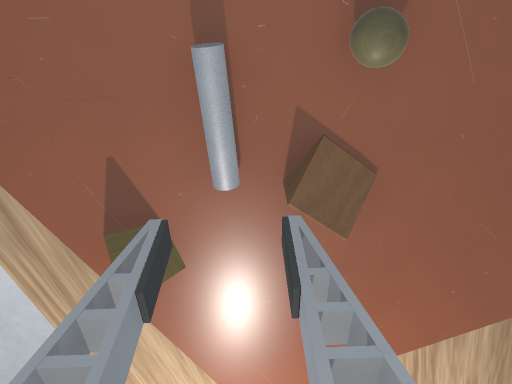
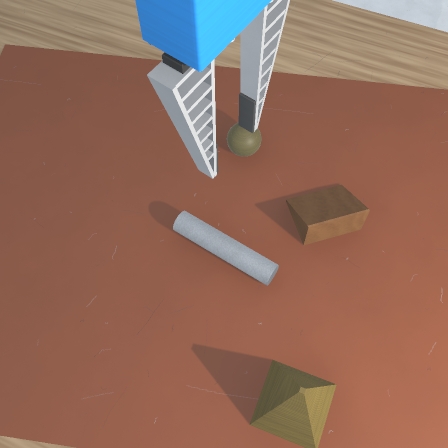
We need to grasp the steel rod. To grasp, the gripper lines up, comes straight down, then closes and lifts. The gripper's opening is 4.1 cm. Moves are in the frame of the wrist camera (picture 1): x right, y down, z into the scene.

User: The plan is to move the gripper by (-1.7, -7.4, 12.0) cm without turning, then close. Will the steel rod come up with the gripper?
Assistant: Yes.
